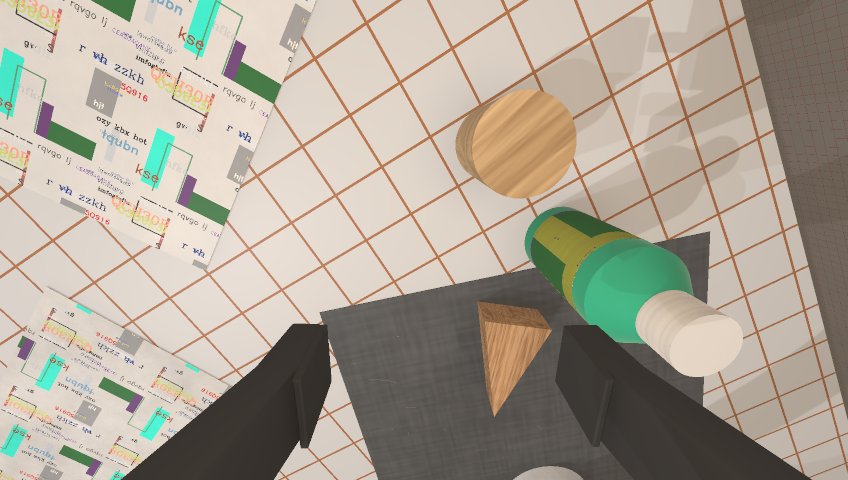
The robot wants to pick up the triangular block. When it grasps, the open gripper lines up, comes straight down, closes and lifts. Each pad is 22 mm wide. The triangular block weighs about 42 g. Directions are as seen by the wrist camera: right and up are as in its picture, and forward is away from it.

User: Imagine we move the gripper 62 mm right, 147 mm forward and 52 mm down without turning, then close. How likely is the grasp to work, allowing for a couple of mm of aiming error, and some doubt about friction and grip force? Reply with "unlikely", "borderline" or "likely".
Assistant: borderline

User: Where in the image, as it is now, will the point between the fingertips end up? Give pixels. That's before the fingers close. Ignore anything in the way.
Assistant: (513, 356)

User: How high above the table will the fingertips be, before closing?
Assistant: 30 mm
